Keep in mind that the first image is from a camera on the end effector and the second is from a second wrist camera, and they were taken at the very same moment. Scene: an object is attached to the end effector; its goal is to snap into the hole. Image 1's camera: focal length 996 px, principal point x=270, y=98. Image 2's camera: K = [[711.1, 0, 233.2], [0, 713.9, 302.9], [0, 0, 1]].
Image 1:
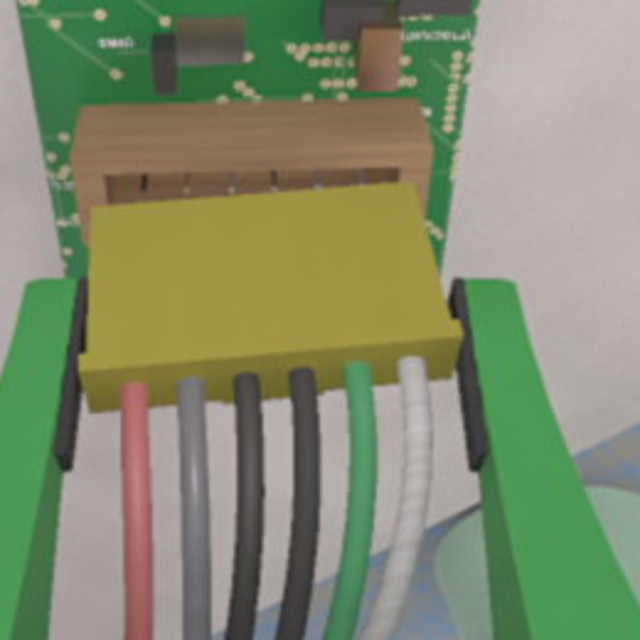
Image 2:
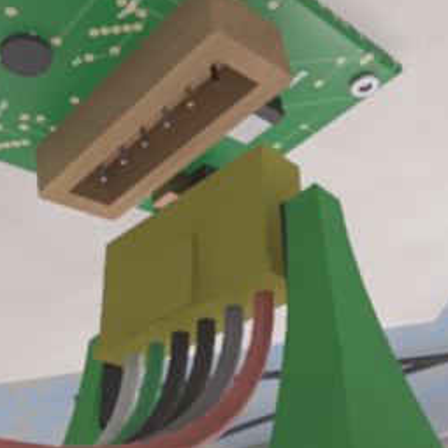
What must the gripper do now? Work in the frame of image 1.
Swing the object's tail end 4° to the left and 8° toward the viewer, pivoting on its leading end. Shift the object 6.6 mm away from the viewer. Then push it straight in.
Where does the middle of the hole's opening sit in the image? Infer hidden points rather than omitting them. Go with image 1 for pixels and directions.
x=253, y=196
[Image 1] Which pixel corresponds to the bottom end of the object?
x=254, y=214
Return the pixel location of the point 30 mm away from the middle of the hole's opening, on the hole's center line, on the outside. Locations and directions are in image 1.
x=259, y=376
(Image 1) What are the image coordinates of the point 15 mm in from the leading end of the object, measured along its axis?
x=266, y=318
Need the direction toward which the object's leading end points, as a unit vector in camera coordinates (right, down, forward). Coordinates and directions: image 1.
[-0.11, -0.70, 0.71]
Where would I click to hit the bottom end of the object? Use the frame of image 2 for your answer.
x=194, y=207
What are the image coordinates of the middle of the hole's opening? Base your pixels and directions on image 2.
x=156, y=142
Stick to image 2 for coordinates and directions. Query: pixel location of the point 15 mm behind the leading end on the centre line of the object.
x=194, y=286
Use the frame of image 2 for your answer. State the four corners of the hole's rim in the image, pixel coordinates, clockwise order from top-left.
x=67, y=192, x=217, y=59, x=260, y=84, x=109, y=206
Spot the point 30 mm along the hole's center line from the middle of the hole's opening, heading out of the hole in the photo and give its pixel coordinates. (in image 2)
x=180, y=304
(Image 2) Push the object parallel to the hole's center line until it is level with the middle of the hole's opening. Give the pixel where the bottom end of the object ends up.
x=186, y=154
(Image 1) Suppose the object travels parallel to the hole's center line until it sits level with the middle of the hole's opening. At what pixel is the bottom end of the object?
x=252, y=159
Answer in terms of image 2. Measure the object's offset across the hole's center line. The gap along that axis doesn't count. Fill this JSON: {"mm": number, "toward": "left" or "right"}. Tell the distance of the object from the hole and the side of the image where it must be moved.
{"mm": 4.6, "toward": "left"}
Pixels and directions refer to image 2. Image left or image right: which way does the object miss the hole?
Image right
